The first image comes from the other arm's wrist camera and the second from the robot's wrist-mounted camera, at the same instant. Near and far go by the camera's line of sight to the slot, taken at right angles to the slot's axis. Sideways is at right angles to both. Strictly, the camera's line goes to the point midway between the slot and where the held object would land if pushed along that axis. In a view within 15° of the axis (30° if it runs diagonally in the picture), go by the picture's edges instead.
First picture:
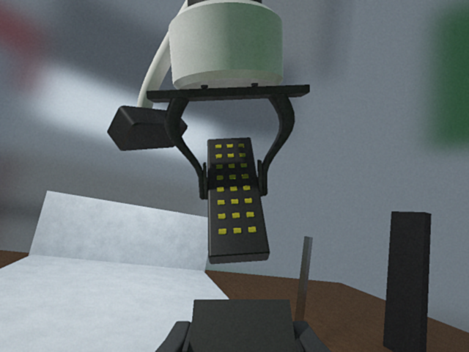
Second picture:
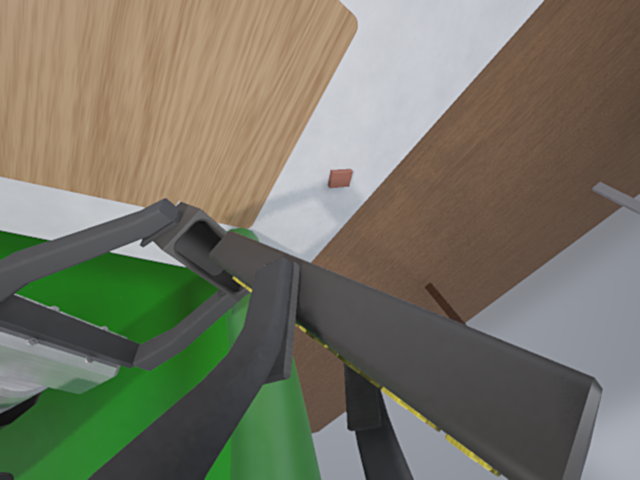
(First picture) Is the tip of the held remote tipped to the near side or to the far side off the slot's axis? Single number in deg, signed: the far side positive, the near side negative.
0.9
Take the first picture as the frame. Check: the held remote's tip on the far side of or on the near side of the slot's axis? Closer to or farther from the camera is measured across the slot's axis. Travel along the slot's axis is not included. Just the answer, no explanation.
Far side
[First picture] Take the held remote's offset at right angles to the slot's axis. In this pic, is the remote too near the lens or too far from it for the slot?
Too far
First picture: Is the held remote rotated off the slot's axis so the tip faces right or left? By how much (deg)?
Right, 4.0 degrees
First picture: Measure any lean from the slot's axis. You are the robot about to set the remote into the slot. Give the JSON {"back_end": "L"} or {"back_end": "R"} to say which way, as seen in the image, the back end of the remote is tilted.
{"back_end": "L"}
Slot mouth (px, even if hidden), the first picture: (241, 304)
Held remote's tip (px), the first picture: (239, 258)
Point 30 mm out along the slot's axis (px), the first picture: (240, 255)
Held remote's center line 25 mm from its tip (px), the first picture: (236, 225)
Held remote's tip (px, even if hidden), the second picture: (251, 269)
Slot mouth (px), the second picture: (221, 259)
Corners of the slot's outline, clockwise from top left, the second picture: (201, 216), (261, 267), (239, 296), (171, 249)
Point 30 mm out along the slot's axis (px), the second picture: (248, 276)
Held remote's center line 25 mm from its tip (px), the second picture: (279, 285)
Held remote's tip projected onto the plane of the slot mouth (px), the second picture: (225, 253)
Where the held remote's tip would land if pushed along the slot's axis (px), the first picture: (239, 306)
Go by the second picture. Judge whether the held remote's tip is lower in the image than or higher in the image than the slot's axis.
Higher
